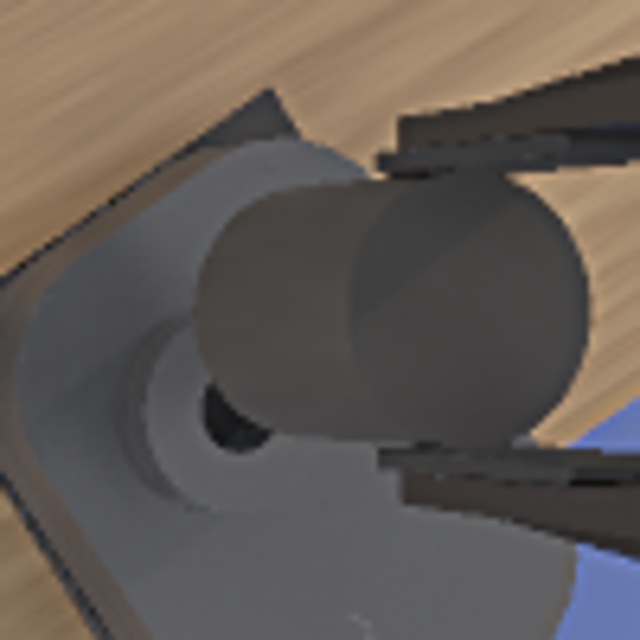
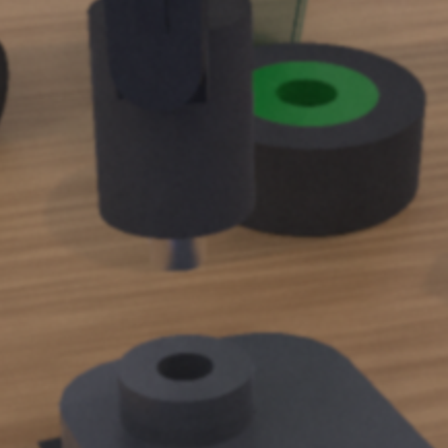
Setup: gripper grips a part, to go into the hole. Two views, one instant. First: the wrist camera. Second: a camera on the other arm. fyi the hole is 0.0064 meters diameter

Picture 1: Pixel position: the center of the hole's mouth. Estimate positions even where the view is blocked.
(240,409)

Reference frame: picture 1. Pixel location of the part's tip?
(268,312)

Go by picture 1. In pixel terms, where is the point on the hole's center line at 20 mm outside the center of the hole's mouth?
(365,417)

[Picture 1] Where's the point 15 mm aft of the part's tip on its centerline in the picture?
(365,310)

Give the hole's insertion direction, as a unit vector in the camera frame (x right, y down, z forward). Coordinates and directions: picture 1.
[-0.50, 0.03, 0.86]

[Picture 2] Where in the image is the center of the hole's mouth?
(185,366)

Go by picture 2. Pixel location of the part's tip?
(178,260)

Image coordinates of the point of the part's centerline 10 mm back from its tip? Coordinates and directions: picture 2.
(175,177)

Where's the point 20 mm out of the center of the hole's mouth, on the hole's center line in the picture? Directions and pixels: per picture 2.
(179,201)

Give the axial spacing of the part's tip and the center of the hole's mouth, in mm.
9.5

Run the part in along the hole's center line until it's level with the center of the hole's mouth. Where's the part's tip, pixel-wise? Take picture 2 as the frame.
(181,334)

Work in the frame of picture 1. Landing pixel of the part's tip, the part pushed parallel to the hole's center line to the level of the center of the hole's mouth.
(212,312)

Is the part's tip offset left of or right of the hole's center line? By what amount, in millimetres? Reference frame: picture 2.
0.3 mm left

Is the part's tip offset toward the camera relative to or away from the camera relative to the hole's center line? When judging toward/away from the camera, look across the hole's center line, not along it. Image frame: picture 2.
away

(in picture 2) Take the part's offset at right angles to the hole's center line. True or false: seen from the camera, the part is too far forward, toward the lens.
False

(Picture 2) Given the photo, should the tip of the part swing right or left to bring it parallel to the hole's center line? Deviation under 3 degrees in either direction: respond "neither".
neither

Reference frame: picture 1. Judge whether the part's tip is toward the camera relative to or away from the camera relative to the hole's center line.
toward

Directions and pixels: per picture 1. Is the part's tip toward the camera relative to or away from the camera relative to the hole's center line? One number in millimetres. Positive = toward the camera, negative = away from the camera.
2.5
